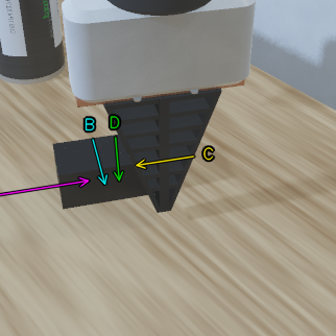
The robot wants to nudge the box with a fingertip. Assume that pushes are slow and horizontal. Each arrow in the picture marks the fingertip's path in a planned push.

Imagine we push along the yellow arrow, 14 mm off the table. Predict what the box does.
It slides along with almost no turn.
